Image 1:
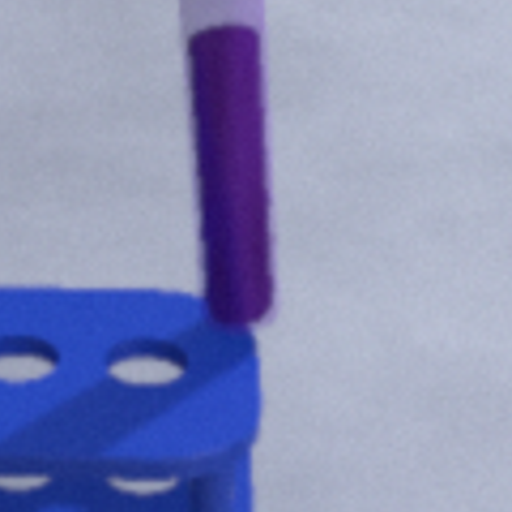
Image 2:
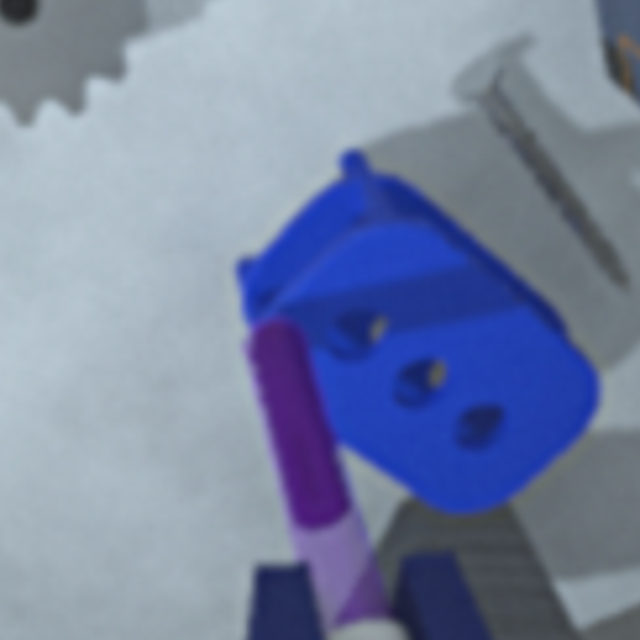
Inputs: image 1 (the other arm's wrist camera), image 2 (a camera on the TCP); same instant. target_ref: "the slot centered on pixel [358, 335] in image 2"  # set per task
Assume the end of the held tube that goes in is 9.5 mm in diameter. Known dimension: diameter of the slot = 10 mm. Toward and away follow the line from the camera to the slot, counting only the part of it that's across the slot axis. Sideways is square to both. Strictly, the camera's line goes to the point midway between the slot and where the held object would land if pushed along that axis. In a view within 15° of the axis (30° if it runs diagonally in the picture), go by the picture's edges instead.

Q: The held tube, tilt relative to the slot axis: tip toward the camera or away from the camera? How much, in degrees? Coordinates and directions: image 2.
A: 7° toward
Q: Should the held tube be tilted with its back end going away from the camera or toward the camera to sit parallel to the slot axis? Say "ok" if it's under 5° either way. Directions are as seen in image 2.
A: Toward
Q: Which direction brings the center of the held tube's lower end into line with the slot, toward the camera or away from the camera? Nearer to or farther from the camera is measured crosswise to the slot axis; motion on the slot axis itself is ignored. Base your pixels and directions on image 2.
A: Away
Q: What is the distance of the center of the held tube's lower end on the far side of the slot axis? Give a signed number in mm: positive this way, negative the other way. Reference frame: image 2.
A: -5.8
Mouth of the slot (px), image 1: (145, 360)
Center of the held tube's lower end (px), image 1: (240, 316)
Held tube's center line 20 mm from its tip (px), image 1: (231, 164)
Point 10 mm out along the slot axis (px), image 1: (148, 287)
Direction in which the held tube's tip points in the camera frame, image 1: [0.14, 0.84, 0.52]
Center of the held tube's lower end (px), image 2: (273, 338)
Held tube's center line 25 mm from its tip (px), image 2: (305, 453)
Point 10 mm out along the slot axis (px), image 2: (371, 372)
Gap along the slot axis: 1.6 mm
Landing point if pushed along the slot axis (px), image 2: (271, 332)
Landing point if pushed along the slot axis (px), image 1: (239, 327)
